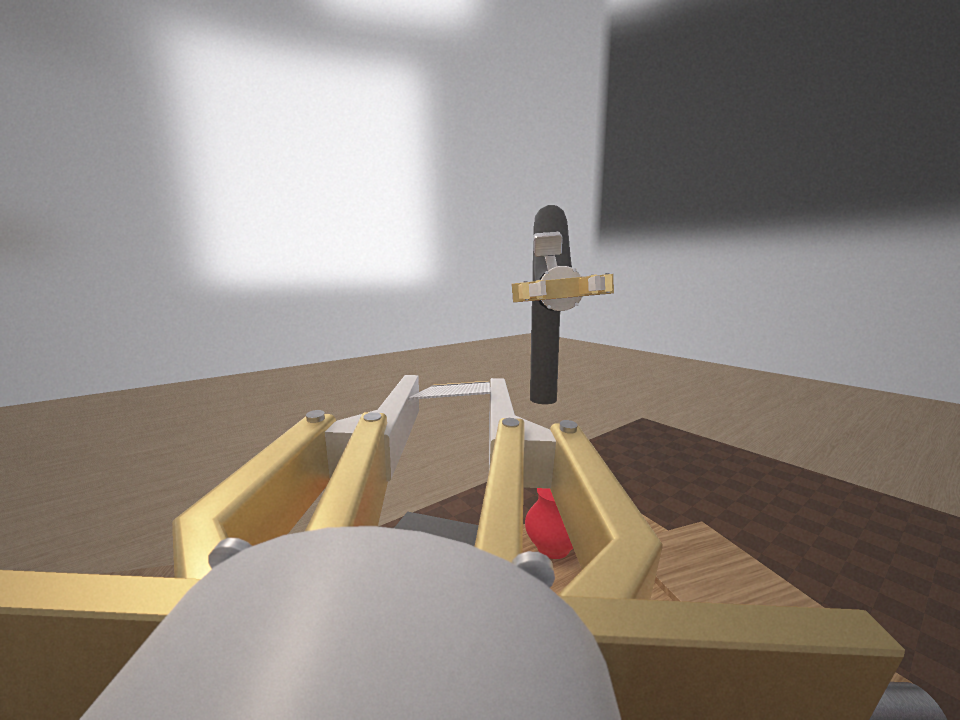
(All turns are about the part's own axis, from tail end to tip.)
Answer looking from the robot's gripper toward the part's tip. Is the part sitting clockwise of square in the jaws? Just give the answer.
no
